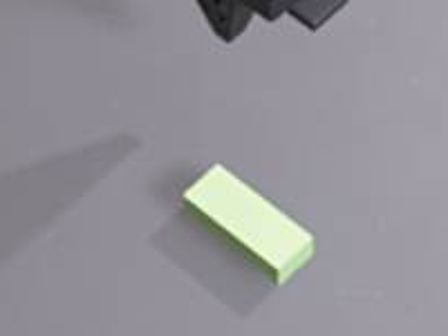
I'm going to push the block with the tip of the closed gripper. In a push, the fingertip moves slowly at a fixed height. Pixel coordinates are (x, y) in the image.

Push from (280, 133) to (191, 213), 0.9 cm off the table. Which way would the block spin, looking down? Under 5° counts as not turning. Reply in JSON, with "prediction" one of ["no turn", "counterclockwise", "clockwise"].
{"prediction": "counterclockwise"}
